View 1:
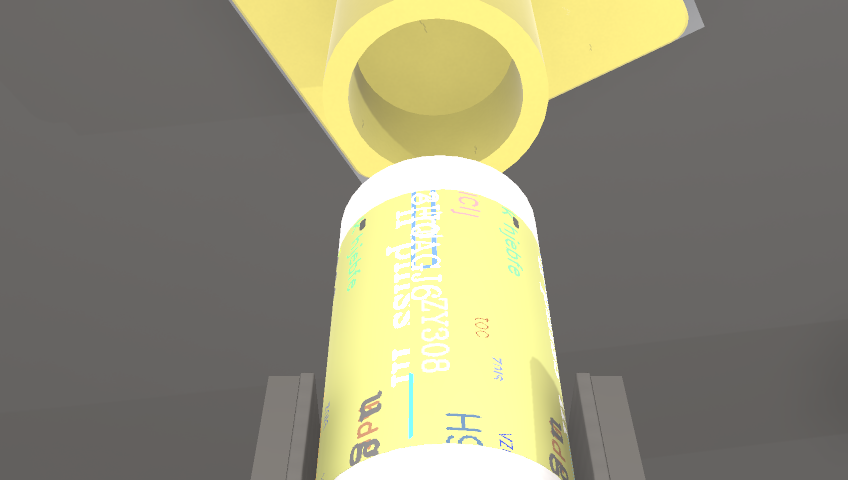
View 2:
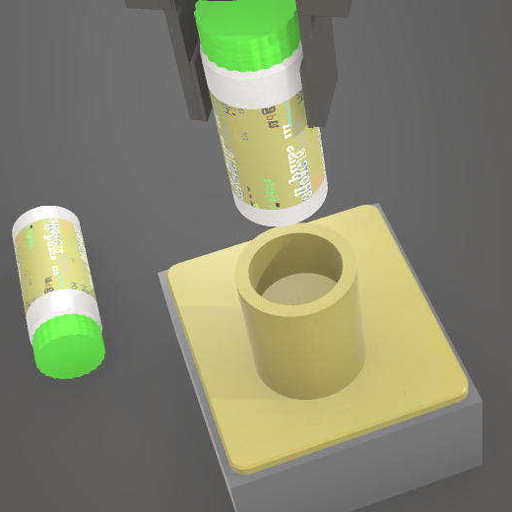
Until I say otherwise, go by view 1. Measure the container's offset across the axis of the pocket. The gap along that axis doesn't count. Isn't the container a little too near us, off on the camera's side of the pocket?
No

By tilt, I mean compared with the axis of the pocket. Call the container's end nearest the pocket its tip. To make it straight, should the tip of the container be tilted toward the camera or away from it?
The tip should be tilted 2° away from the camera.

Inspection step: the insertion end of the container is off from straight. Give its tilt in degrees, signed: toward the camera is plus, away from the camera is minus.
2°
